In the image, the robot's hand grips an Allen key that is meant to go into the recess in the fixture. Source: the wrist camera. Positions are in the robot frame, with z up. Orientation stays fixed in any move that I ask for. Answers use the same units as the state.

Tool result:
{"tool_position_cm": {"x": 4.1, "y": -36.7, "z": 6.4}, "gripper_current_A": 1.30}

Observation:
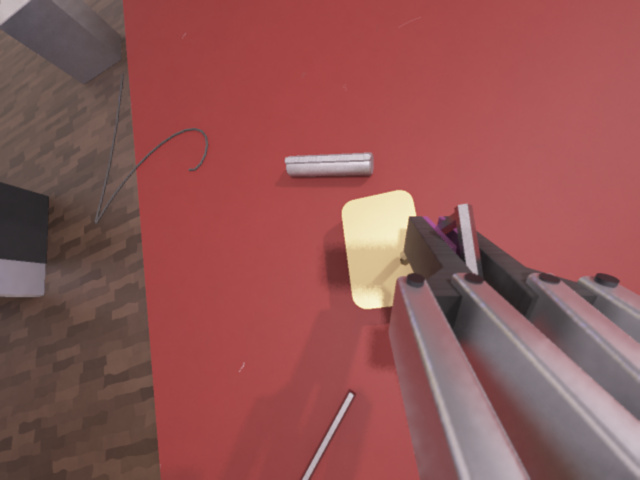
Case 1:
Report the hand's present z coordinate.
6.4 cm
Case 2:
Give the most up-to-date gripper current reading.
1.30 A
